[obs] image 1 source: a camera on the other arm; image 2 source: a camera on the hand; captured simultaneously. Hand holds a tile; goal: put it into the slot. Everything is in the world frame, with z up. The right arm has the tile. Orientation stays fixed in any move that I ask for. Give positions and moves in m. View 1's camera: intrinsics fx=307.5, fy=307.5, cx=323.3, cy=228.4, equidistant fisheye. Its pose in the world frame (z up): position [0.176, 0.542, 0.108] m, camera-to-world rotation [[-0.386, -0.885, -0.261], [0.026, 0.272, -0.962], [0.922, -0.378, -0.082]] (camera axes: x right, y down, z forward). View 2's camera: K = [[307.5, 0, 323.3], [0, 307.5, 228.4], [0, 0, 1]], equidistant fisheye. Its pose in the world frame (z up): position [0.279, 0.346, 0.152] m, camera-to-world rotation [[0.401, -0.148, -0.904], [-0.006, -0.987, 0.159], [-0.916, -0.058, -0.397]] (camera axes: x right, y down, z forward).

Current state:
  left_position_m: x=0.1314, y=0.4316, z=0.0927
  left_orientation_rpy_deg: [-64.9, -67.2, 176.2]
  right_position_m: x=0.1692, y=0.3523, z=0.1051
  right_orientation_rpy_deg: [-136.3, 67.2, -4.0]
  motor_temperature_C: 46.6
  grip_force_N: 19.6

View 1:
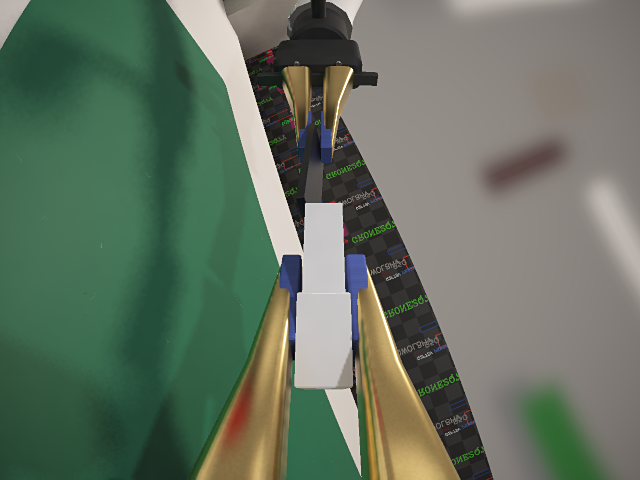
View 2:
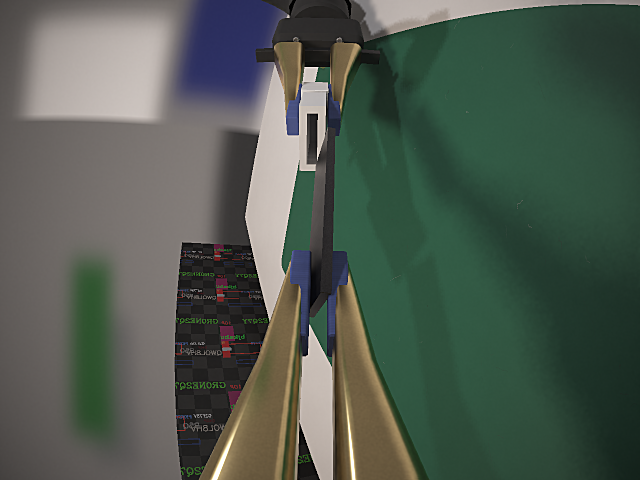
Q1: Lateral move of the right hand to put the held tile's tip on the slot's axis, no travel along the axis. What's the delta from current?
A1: x=-0.0010, y=0.0019, z=0.0070

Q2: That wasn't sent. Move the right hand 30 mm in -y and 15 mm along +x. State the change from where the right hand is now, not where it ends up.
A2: x=0.0150, y=-0.0300, z=0.0000
